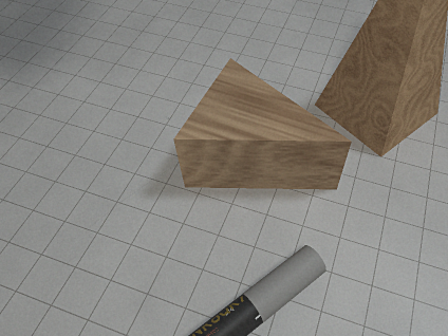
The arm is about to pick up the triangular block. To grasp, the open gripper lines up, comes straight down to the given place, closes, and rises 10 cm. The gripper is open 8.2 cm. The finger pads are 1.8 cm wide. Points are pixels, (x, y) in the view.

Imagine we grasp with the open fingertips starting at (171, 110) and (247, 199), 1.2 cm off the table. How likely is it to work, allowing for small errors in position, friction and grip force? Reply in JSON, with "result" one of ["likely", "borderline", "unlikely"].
{"result": "borderline"}
